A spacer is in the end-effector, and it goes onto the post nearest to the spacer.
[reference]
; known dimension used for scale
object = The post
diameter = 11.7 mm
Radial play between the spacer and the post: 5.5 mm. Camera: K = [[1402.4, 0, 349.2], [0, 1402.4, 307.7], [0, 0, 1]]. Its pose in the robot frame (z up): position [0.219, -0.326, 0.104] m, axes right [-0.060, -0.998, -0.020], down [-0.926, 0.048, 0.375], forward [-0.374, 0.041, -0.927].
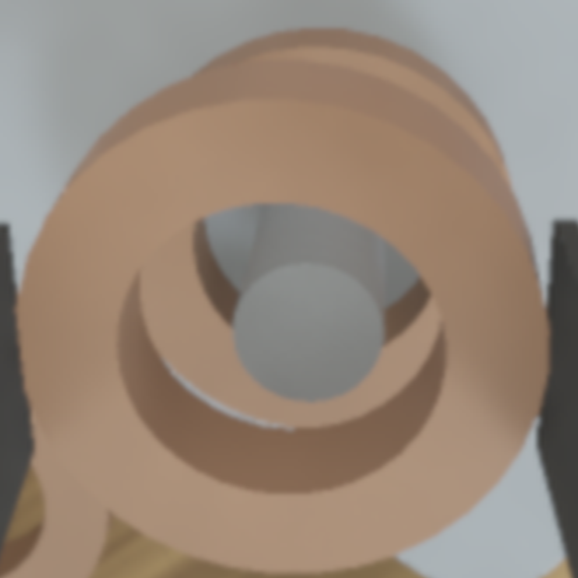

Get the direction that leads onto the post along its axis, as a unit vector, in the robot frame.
[0.00, 0.00, -1.00]
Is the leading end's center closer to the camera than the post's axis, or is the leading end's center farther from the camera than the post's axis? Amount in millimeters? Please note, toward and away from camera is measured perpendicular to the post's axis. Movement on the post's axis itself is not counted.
3.9 mm closer
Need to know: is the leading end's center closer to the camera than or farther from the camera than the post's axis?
closer
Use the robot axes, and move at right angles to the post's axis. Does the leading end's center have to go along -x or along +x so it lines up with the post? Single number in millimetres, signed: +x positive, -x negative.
-4.2
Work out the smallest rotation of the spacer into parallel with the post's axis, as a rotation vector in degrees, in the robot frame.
[1, 4, 0]
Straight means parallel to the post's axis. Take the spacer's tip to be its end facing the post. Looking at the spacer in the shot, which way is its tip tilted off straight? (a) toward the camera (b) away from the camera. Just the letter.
a
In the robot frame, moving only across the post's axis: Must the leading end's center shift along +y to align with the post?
no
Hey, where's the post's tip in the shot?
(308, 334)
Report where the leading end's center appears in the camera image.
(291, 297)
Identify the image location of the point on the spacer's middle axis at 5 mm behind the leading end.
(285, 328)
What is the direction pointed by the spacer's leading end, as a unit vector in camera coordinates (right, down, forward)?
[0.04, -0.44, 0.90]
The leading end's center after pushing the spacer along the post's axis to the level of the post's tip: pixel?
(293, 284)
